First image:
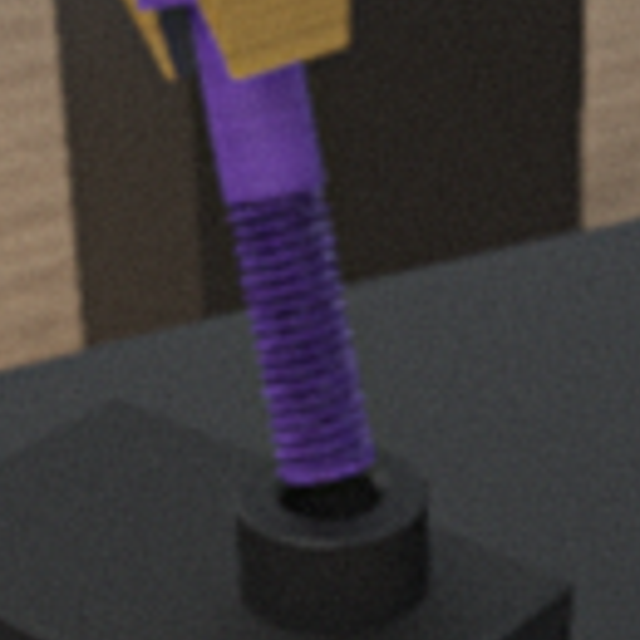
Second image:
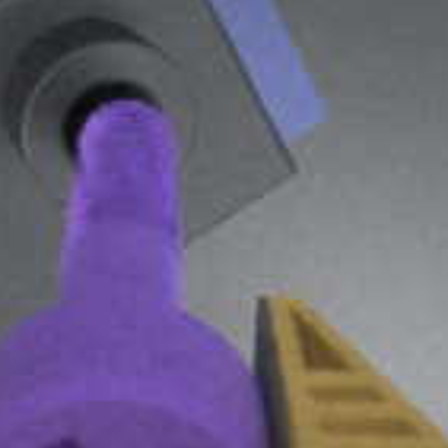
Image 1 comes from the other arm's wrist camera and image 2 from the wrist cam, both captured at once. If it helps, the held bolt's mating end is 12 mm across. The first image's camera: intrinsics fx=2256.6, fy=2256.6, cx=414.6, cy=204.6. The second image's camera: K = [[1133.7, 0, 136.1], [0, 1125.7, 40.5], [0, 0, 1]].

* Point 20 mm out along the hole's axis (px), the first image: [325, 342]
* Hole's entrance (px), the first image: [331, 490]
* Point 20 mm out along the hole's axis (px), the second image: [165, 185]
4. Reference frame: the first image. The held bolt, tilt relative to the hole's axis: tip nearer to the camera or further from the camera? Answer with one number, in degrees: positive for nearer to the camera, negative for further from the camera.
17
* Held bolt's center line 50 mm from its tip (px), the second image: [116, 371]
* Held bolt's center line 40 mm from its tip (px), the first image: [264, 139]
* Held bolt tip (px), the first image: [327, 467]
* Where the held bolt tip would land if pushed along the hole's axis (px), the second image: [118, 133]
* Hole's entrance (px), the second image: [112, 129]
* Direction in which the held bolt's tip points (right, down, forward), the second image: [0.01, -0.29, 0.96]
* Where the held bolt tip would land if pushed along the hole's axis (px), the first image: [328, 494]
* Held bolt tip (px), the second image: [127, 142]
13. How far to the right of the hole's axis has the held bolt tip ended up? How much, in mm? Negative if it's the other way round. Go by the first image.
0
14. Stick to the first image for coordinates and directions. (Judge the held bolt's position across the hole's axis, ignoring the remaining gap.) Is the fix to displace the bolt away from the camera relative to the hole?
Yes
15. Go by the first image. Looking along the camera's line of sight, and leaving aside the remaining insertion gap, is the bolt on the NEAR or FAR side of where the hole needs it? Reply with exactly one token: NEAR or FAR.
NEAR
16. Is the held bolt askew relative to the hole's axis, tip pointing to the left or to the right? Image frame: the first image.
Right
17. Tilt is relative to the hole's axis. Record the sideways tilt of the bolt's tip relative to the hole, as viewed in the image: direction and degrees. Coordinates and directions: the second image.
Right, 19°
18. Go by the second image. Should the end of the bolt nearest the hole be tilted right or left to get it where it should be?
left
